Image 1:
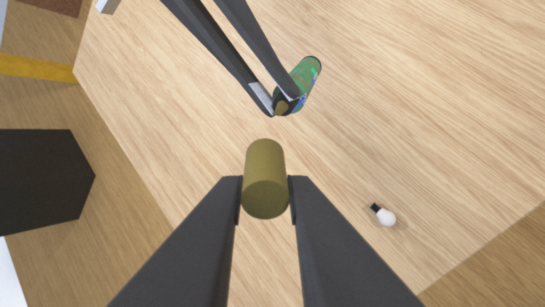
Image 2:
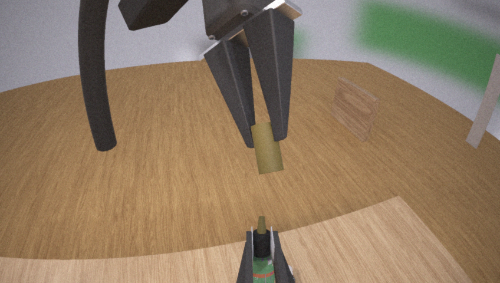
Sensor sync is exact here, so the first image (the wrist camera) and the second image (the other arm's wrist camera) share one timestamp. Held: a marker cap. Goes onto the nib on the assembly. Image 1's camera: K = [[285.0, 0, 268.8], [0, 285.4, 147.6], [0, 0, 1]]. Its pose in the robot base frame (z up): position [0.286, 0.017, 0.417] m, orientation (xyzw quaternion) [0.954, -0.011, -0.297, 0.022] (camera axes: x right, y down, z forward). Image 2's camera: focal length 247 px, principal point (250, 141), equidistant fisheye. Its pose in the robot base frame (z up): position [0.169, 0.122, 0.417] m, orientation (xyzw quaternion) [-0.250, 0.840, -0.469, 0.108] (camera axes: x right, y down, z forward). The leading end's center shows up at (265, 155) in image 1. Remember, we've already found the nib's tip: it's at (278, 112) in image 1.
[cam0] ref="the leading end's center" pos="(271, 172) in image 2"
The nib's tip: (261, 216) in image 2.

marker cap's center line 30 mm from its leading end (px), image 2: (263, 126)

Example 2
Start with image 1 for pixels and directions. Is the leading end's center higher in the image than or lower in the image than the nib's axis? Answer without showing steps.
lower
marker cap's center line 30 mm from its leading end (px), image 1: (265, 199)
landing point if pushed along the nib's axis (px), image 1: (279, 131)

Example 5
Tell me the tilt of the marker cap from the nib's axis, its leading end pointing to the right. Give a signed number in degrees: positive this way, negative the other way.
-15

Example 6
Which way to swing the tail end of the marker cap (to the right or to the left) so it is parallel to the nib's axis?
left
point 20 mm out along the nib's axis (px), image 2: (262, 186)
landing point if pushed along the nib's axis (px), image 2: (270, 212)
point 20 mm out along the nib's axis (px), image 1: (267, 127)
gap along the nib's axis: 27 mm

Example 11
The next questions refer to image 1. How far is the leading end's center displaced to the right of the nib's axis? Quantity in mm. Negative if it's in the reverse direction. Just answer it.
1

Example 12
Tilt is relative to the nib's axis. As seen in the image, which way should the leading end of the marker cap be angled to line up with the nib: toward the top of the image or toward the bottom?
bottom

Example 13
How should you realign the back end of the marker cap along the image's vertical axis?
Tilt it up

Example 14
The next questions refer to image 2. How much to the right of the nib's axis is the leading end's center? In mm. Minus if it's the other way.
6

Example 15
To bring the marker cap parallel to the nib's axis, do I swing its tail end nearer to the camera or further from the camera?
nearer

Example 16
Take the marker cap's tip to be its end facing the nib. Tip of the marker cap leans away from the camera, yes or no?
No
